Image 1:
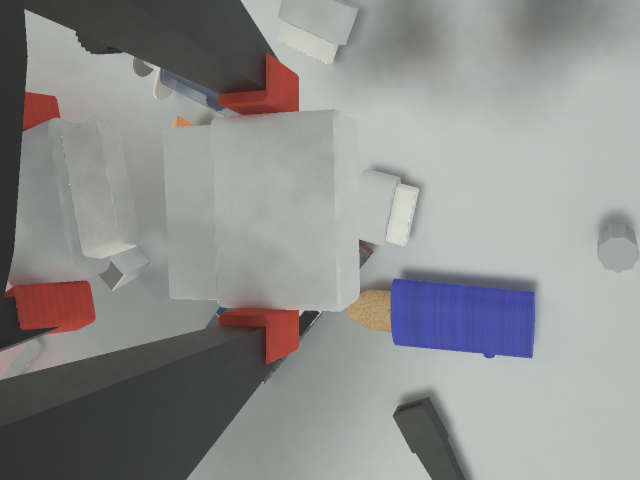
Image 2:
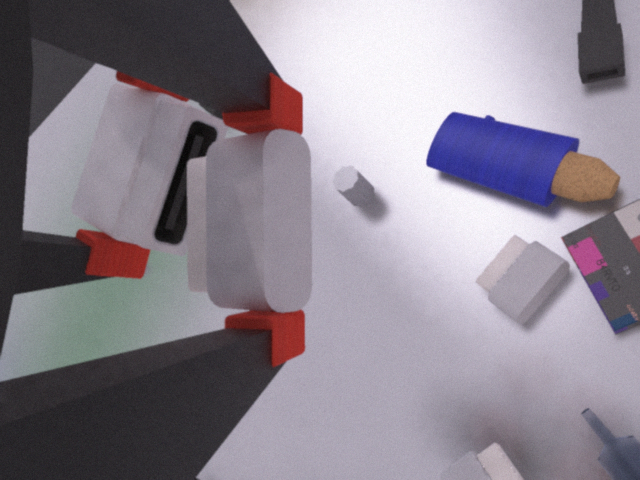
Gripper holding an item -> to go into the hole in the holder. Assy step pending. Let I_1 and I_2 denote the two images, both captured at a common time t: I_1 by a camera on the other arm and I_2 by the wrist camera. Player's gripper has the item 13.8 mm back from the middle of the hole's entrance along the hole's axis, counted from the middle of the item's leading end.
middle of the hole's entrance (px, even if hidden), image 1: (182, 212)
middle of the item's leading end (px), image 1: (119, 179)
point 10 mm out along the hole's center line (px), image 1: (141, 213)
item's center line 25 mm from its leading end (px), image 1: (30, 214)
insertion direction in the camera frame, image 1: [0.95, 0.00, -0.30]
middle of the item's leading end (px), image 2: (200, 225)
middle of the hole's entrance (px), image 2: (186, 183)
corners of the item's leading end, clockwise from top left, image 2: (186, 158), (213, 161), (214, 290), (187, 292)
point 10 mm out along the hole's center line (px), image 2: (209, 192)
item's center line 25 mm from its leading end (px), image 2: (276, 221)
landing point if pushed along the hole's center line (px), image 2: (169, 211)
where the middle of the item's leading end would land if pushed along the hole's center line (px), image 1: (175, 177)
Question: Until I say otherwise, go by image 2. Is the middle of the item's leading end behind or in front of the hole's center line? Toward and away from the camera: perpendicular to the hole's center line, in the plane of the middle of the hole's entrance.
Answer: in front
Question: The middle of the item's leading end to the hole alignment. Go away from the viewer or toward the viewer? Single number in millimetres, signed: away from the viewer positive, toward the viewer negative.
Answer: 1.4
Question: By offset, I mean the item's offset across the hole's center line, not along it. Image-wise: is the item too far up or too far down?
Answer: Too far down
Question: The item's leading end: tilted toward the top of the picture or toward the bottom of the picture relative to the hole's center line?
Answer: down
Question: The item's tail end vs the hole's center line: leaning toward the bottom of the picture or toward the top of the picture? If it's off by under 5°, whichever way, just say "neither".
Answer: up
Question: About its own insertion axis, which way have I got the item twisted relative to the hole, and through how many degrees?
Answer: Counterclockwise, through 10.8 degrees.
